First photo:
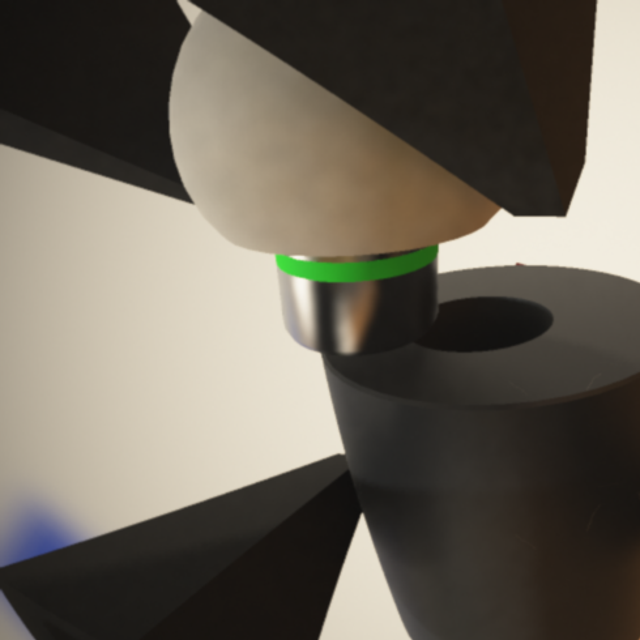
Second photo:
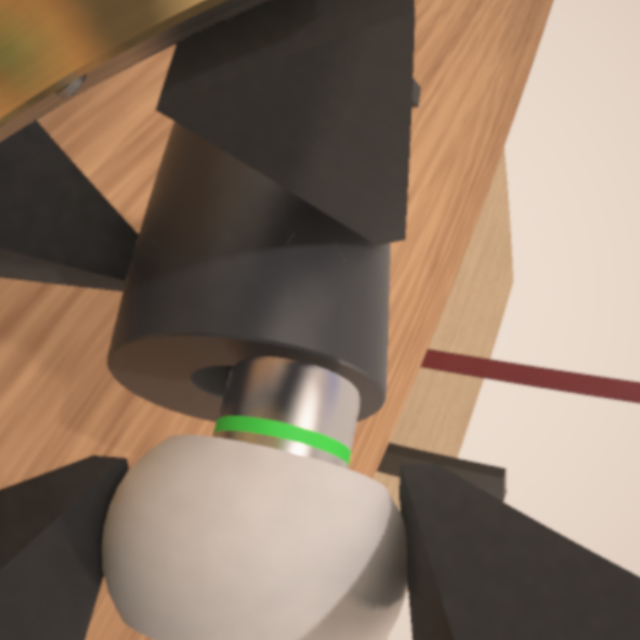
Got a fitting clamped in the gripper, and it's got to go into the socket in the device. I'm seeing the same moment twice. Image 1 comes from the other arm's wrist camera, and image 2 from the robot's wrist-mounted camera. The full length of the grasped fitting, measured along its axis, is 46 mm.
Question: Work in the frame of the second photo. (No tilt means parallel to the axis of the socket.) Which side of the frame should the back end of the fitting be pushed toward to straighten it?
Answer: Right
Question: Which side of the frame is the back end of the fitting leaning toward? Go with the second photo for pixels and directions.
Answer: Left
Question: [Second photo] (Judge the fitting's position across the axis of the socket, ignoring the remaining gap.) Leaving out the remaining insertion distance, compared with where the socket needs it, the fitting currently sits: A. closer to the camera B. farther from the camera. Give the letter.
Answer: A
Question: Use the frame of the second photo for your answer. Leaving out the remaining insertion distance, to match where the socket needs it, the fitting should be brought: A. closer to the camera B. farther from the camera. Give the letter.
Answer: B
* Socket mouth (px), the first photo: (478, 320)
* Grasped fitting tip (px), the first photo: (360, 319)
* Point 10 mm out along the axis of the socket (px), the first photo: (474, 258)
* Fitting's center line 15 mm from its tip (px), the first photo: (356, 220)
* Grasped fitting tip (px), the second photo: (296, 383)
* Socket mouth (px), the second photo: (247, 386)
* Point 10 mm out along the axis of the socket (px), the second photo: (241, 434)
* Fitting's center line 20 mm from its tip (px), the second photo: (270, 493)
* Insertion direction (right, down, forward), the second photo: [0.06, -0.88, 0.48]
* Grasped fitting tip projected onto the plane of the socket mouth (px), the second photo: (297, 365)
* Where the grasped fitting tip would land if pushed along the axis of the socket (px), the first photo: (364, 340)
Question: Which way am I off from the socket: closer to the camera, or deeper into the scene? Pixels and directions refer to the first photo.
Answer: Closer to the camera.
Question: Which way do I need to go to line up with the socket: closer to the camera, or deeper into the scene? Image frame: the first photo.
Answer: Deeper into the scene.
